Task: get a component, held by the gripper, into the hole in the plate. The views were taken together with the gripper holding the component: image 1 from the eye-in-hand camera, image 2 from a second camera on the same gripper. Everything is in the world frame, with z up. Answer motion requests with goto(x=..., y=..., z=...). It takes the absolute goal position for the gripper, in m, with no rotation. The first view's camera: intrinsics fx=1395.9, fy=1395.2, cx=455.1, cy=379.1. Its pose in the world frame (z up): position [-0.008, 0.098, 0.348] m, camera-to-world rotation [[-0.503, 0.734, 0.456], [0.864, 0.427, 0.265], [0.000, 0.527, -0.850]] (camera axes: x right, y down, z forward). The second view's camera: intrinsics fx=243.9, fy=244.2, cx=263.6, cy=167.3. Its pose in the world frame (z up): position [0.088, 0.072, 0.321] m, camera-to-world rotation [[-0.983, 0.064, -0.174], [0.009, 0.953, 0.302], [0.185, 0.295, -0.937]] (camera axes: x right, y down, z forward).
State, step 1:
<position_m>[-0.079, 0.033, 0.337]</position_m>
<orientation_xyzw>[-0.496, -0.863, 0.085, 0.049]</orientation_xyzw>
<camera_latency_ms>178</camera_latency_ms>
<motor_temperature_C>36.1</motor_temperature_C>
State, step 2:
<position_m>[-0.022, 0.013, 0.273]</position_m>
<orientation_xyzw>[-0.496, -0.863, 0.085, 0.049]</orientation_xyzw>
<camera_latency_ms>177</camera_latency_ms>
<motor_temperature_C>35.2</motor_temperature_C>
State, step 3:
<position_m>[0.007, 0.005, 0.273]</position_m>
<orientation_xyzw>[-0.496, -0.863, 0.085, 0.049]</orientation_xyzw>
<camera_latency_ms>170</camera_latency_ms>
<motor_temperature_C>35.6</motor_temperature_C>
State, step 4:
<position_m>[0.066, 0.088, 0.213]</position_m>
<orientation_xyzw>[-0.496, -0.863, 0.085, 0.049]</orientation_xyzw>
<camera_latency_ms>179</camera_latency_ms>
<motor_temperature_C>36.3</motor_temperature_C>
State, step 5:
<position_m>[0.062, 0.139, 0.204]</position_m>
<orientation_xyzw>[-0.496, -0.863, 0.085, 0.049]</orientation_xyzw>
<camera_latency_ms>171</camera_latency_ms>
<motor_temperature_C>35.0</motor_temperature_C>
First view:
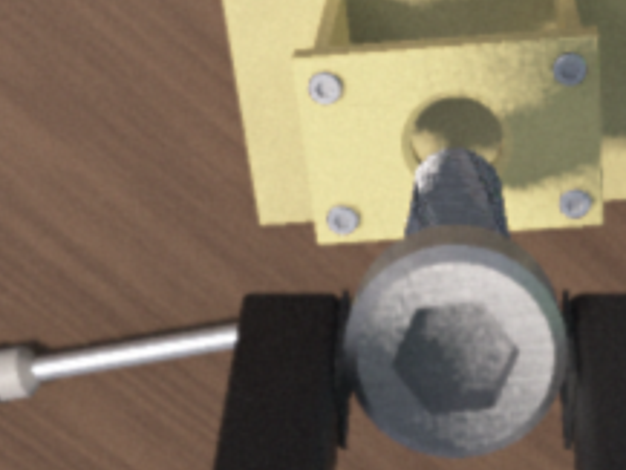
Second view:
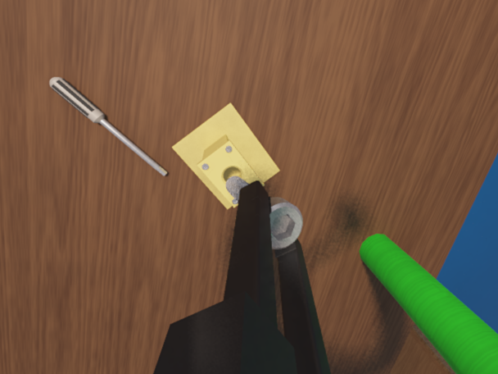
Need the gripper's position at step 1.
[-0.079, 0.033, 0.337]
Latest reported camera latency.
171 ms
